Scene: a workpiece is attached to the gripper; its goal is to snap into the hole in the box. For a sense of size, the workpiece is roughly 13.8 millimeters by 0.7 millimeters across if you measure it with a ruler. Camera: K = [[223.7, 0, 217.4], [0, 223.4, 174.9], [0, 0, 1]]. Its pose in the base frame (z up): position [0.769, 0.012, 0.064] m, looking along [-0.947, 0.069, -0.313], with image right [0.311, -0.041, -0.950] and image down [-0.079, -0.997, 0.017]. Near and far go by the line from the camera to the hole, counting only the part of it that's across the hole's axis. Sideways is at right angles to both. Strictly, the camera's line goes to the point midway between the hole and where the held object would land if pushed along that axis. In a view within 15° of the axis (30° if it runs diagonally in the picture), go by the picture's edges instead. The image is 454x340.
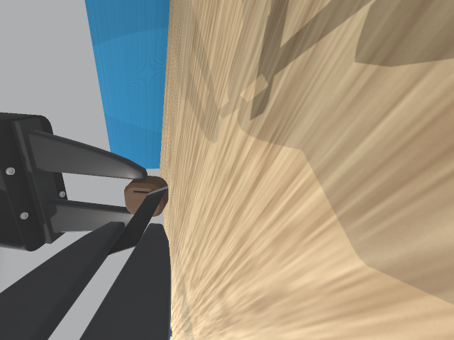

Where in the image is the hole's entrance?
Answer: (144, 192)
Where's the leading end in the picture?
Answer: (158, 189)
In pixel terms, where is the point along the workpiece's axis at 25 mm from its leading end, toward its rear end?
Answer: (146, 209)
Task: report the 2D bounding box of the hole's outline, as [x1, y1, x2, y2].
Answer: [133, 190, 154, 193]
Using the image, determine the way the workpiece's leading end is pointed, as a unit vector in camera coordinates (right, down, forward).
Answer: [0.01, -0.37, 0.93]
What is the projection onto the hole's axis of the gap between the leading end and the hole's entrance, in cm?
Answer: 0.08
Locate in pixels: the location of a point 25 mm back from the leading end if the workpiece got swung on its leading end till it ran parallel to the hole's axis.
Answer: (144, 208)
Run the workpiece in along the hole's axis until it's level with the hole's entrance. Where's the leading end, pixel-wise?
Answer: (158, 189)
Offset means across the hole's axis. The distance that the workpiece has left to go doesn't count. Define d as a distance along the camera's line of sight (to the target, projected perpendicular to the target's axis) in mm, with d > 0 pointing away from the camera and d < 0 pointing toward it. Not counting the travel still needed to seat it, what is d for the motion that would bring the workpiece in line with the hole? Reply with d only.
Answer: 8.2
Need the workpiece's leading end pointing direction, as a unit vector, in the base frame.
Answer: [-0.85, 0.43, -0.31]
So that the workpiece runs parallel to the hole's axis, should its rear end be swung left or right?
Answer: left
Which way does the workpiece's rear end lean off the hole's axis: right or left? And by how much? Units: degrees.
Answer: 2° right
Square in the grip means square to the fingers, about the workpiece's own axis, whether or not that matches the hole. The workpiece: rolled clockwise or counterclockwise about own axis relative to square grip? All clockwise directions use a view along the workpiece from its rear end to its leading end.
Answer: counterclockwise
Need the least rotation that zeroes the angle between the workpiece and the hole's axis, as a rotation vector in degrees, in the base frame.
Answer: [-1, -2, 0]
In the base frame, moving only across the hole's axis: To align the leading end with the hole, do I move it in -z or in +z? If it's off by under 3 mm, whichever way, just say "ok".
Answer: +z
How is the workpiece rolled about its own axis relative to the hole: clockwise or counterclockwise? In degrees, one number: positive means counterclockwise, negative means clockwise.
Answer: 24
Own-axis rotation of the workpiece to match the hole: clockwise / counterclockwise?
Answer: clockwise
